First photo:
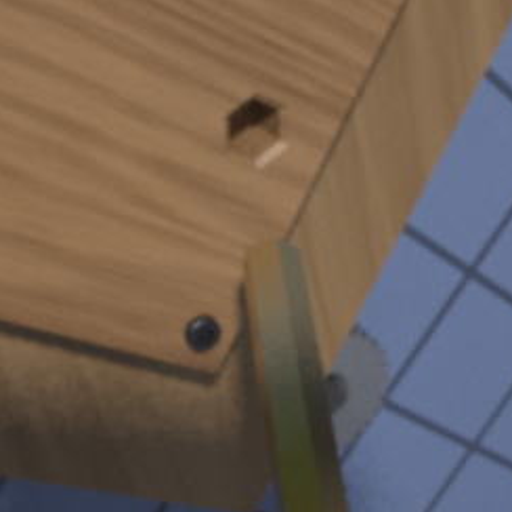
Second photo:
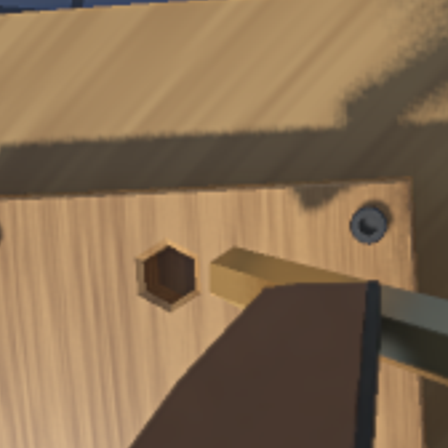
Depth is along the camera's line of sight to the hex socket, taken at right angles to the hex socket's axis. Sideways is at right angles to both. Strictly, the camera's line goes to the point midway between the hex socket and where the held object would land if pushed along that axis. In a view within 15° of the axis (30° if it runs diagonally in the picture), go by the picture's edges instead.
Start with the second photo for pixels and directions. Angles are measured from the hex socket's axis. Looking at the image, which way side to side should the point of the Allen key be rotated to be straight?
Right
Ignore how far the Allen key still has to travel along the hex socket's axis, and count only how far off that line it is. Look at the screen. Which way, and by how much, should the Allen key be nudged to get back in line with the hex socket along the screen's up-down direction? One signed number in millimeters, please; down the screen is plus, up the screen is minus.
+2 mm
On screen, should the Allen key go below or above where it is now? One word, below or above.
below
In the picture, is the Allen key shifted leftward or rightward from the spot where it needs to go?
It's shifted rightward.
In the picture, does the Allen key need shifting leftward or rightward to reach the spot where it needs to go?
It needs shifting leftward.
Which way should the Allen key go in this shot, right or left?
It should go left.
